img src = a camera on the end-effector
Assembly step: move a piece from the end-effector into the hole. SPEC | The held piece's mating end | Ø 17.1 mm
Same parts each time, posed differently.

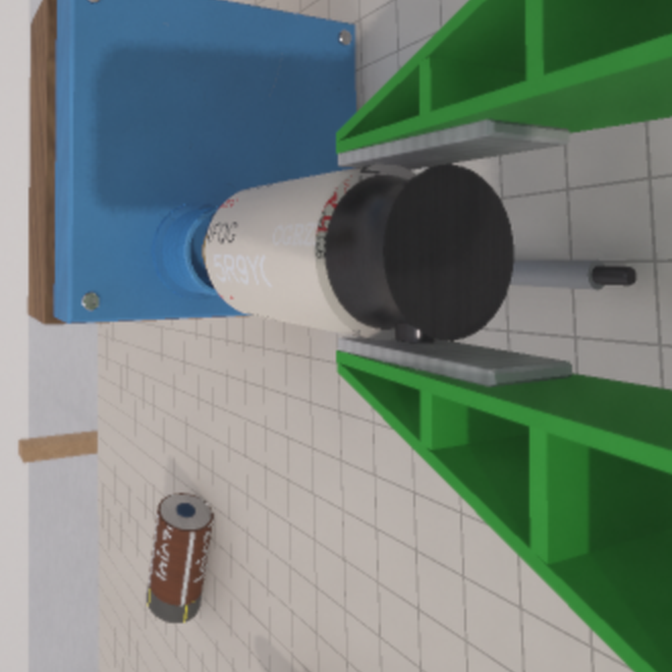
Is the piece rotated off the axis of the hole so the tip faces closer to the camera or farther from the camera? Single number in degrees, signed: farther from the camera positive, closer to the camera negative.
0
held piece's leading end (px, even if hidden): (233, 251)
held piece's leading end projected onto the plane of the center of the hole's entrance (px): (226, 251)

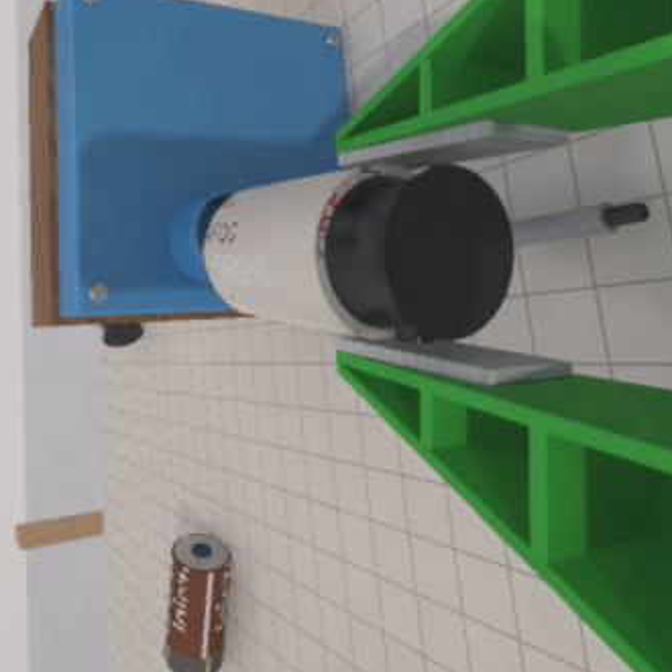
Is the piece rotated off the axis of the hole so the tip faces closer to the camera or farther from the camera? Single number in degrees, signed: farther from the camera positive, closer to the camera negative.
+3
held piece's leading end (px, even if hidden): (233, 251)
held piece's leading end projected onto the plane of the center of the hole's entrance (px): (230, 251)

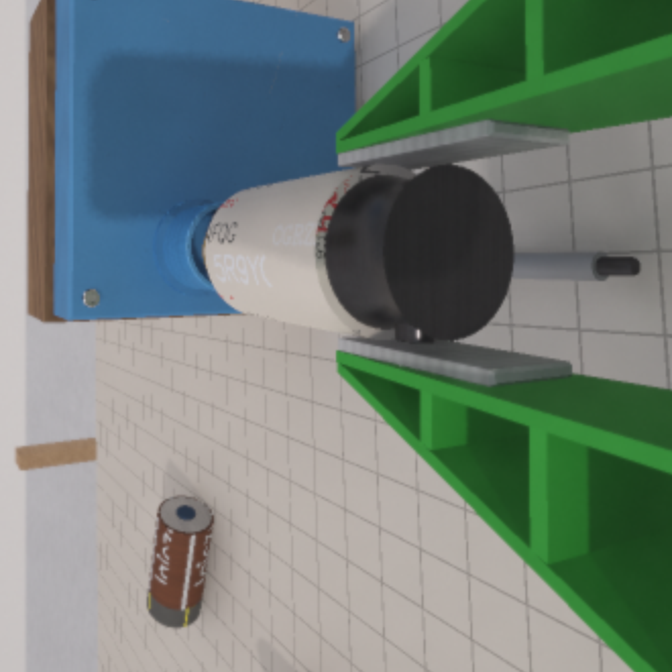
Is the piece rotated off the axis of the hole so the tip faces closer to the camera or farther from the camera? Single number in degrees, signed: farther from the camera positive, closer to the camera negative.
0
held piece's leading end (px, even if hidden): (233, 251)
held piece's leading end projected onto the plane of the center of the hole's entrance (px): (227, 251)
